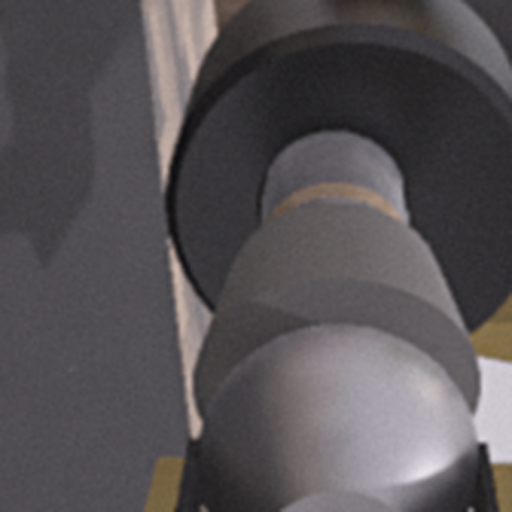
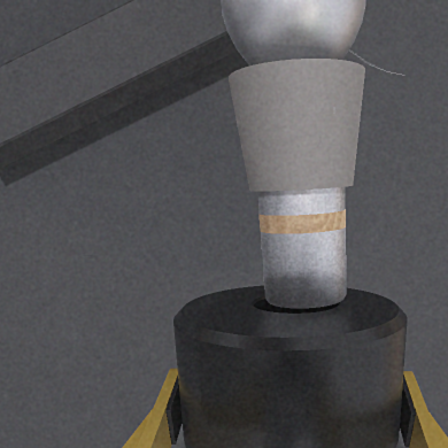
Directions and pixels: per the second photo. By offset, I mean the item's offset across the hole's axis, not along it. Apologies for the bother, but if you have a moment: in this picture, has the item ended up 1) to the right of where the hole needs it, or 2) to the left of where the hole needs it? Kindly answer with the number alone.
1
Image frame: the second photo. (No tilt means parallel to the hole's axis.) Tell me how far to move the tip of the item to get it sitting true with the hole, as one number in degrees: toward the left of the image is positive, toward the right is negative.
2.5°
